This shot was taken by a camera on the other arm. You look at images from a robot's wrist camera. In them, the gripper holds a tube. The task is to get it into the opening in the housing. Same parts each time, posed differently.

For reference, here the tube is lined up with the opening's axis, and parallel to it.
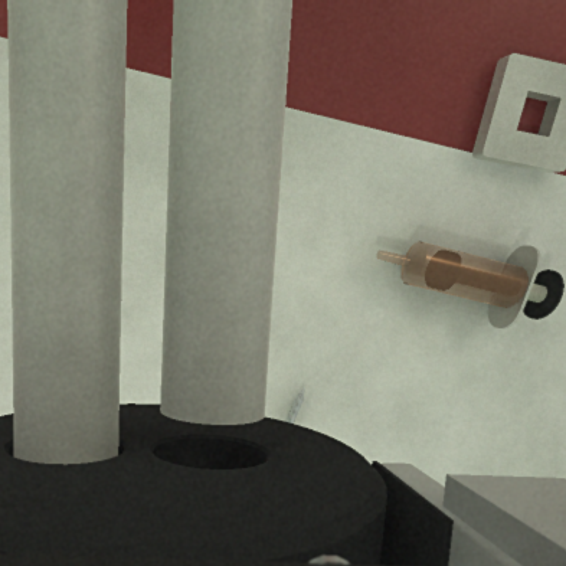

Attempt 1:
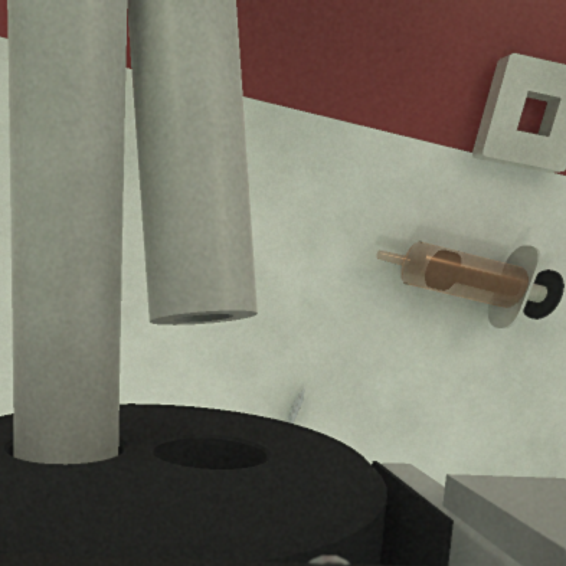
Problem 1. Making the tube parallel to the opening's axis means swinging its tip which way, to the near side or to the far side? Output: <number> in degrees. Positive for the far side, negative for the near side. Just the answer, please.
10

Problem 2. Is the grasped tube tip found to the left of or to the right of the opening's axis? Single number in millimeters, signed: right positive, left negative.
-2

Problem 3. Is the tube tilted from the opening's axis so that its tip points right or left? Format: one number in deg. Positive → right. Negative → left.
7

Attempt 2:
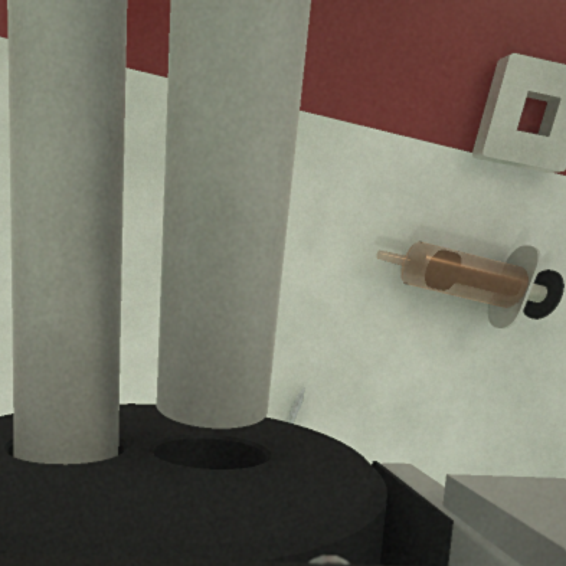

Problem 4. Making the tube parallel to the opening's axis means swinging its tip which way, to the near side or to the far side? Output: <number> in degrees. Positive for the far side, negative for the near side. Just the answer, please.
-9

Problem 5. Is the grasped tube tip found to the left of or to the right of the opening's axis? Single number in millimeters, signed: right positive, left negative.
0

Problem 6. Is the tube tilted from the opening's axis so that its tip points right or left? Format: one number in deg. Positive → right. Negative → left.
-1

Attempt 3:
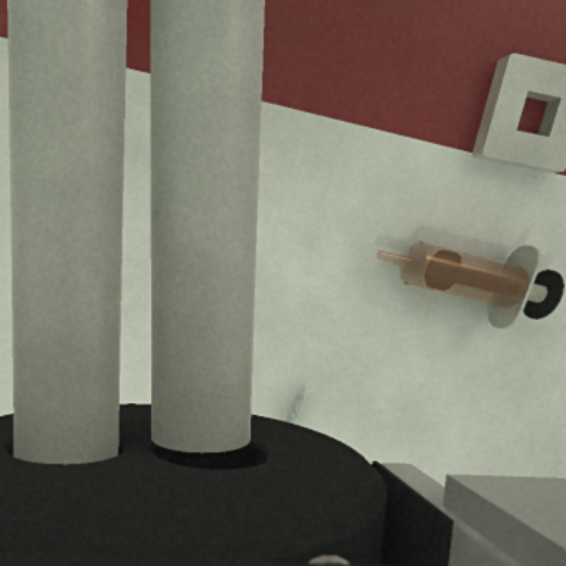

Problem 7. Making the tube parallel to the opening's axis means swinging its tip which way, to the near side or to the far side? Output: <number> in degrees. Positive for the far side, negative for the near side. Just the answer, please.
-1

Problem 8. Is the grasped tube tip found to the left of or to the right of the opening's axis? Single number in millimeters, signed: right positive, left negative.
-2

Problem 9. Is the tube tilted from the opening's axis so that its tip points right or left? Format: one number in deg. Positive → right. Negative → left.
2

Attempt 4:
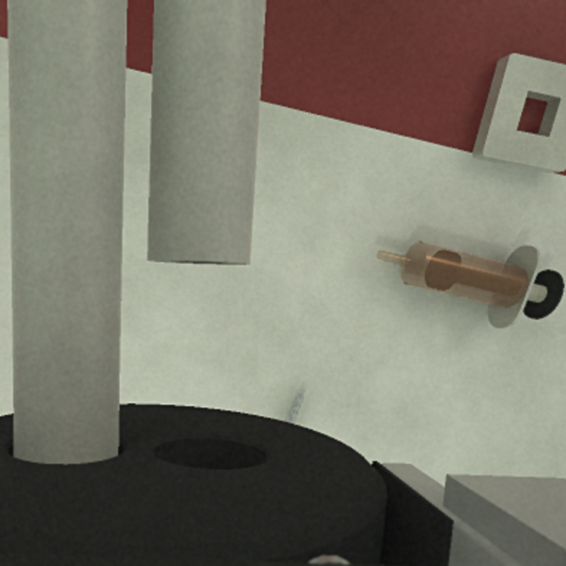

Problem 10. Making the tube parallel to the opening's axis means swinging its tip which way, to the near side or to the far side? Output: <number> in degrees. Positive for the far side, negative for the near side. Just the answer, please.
0

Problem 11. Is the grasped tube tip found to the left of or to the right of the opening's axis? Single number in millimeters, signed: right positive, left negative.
-4

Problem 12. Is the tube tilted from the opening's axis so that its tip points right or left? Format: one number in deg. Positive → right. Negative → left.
0

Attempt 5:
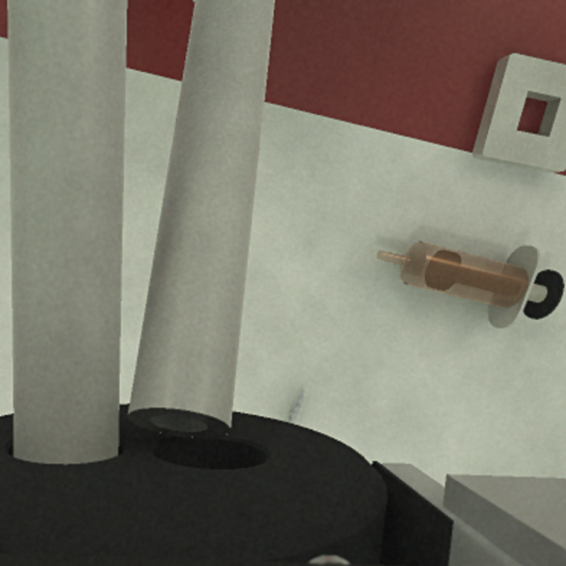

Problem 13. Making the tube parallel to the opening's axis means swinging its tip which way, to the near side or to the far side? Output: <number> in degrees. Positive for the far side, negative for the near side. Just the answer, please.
29

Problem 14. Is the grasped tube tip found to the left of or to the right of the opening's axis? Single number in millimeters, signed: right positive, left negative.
-6

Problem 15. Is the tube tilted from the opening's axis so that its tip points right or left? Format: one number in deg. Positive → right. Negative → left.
-4

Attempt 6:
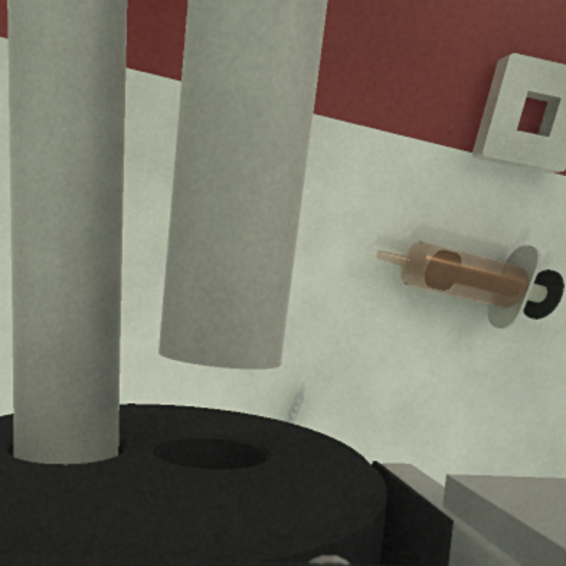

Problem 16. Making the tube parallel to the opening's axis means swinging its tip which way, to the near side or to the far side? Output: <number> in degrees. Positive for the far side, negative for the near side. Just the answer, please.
-1

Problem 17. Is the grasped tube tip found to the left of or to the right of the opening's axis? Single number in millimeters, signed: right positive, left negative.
1

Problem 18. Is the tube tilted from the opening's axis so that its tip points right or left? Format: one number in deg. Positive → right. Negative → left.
-3

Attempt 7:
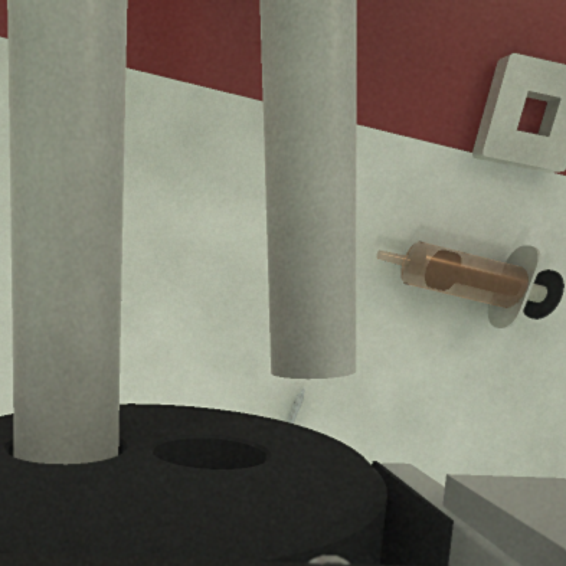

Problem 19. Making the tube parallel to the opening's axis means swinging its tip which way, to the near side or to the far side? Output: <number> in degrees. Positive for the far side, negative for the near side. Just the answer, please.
-1

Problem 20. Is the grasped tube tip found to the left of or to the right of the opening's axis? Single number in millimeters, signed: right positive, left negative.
18

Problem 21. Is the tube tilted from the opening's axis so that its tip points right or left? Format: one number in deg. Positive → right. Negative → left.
5
